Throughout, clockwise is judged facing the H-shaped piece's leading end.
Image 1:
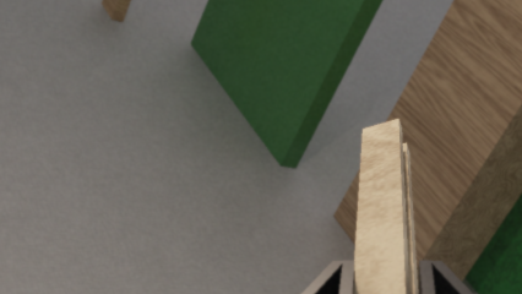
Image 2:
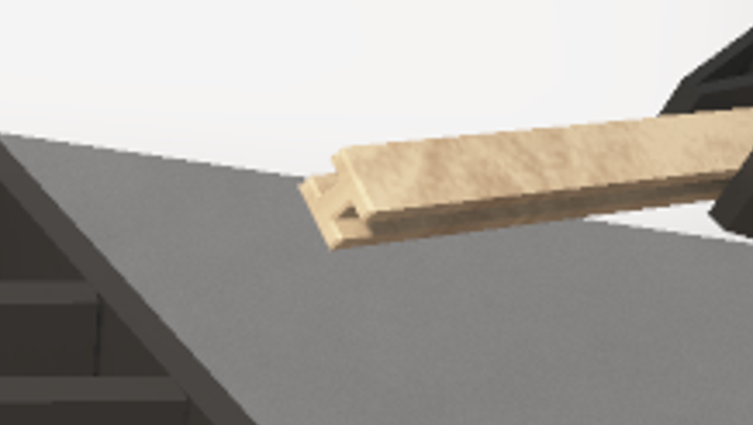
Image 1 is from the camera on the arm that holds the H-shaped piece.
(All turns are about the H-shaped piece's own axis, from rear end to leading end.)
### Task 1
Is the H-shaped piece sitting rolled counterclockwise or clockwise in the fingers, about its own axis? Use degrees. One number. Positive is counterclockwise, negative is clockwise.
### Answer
-17
